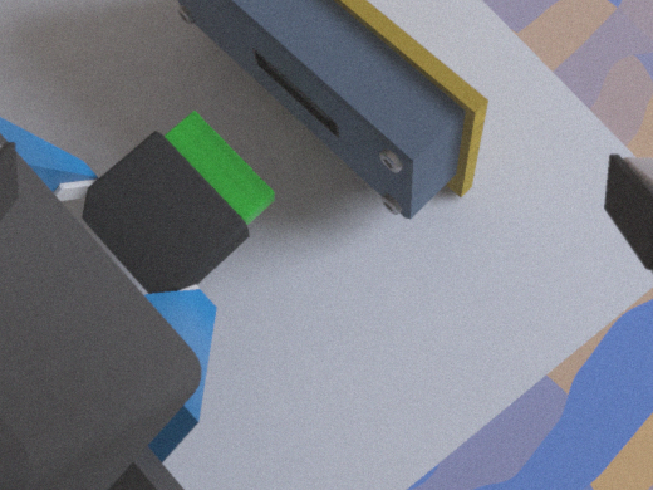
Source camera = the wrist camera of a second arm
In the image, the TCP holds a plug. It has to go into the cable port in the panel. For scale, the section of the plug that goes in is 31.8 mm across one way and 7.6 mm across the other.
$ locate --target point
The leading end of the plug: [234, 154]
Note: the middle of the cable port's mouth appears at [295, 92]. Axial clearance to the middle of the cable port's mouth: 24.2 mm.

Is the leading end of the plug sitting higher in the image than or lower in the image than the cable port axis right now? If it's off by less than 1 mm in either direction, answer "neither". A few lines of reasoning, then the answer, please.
Leading end at [234, 154], cable port at [295, 92]
Gap along the axis ≈ 24.2 mm
Pushed straight in, it lands at [299, 96]
Its miss has a component of 6.0 px down in the image
Scale that way ≈ 3.62 px/mm
Offset = 6.0 / 3.62 = 1.7 mm
Answer: Lower
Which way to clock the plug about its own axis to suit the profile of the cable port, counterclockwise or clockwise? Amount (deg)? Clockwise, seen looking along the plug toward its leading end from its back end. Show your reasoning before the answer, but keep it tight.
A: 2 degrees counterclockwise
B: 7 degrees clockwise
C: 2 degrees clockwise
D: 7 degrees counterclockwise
Across its leading end, its midline runs from [195, 114] to [274, 196]
Matched to the cable port, that would run from [196, 117] to [274, 193]
So it's rolled about 7° clockwise
Answer: D
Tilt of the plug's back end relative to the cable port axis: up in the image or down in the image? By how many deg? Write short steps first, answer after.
Leading end at [234, 154]
30 mm back along its center line: [148, 231]
If it were straight, that would be at [148, 231]
The difference has a component of 0.0 px down in the image
At about 3.86 px/mm, that's 0.0 / 3.86 = 0.0 mm
Its back end leans asin(0.0 / 30) = 0° that way
Answer: 0 degrees
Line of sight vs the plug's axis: 80 degrees
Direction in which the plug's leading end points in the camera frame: [0.71, -0.63, 0.31]
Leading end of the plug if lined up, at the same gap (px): [230, 150]
